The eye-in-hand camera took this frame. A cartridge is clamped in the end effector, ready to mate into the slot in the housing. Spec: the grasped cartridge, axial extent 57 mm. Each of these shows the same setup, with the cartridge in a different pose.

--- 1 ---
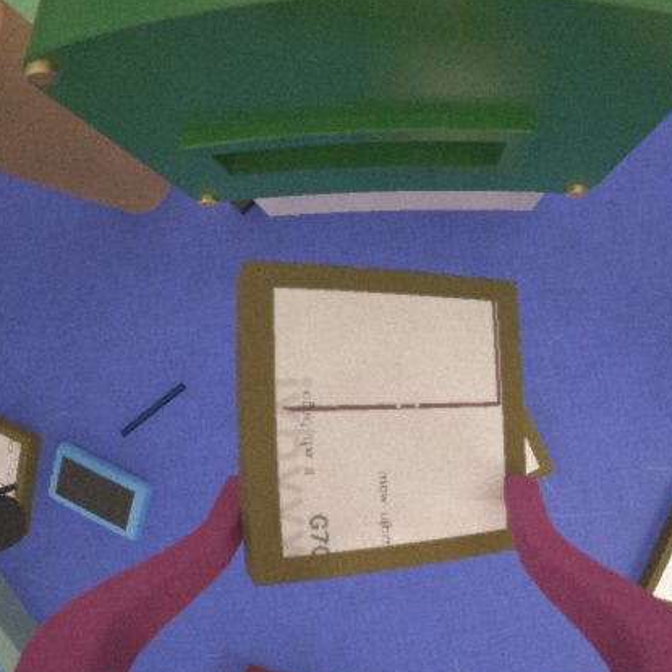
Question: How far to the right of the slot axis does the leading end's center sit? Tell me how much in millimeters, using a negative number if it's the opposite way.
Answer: +5

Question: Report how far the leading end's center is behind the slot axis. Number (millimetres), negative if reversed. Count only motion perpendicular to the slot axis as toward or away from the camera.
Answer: -2

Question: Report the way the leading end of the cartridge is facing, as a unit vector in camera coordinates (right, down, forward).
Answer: [-0.04, -1.00, 0.06]

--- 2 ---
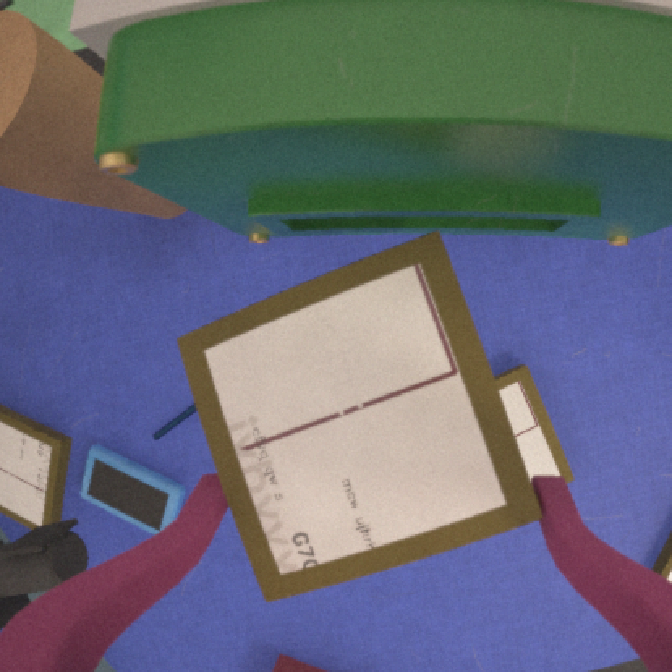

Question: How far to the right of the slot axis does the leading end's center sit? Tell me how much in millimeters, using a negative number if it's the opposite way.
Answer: -24

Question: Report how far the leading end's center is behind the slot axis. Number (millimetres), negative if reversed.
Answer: -7

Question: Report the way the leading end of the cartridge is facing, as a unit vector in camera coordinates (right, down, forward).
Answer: [-0.33, -0.94, 0.05]

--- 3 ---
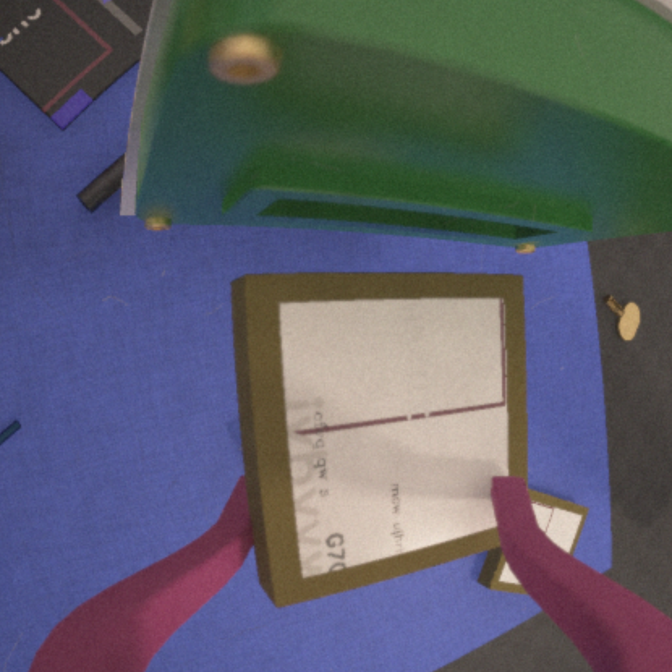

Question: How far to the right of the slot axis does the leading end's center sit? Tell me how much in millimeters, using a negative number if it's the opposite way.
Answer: -6

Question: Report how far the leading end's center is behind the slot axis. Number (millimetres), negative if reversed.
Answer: -2

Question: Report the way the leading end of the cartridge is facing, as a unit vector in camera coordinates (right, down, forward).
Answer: [-0.04, -0.99, -0.12]

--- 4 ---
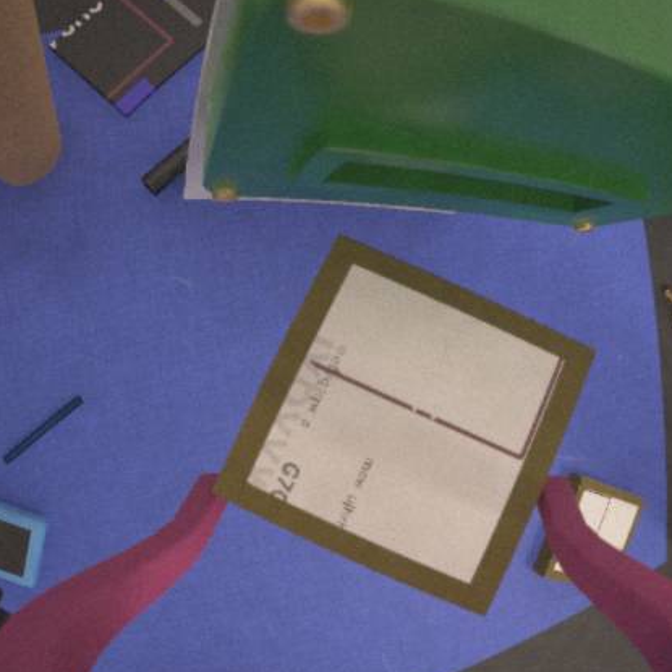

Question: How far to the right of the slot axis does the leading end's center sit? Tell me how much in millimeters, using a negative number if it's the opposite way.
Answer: -3

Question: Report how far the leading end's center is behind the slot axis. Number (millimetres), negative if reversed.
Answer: +7

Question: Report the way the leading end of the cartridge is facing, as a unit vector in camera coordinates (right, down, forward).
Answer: [0.41, -0.90, 0.16]
